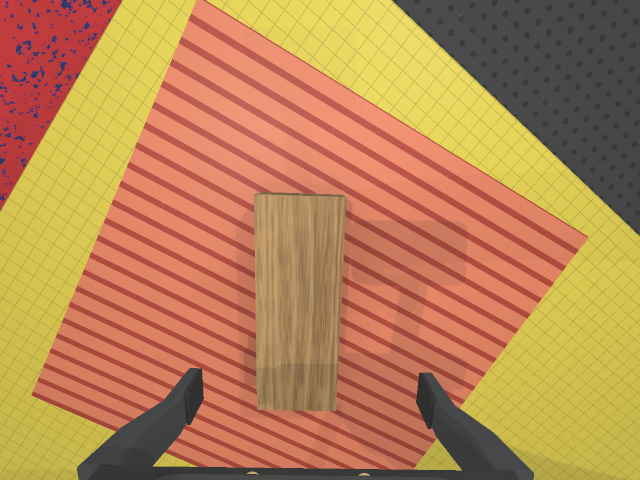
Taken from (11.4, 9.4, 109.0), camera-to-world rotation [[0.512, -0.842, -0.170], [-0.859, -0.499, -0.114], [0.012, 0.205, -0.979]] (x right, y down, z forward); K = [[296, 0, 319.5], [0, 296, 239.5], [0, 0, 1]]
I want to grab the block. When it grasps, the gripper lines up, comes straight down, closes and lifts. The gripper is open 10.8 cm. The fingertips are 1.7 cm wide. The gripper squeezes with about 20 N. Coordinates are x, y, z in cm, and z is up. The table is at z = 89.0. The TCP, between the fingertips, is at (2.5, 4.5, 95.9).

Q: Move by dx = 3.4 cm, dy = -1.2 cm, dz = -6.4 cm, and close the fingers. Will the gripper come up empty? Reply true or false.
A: true

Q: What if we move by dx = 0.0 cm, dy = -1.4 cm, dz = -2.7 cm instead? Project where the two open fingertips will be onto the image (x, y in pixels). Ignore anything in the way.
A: (240, 363) and (421, 366)

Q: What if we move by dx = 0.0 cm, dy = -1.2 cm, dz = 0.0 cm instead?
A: (224, 394) and (436, 397)

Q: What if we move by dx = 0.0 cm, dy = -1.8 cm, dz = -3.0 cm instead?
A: (248, 362) and (424, 366)

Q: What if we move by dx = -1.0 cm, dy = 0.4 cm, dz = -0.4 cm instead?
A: (190, 389) and (398, 393)
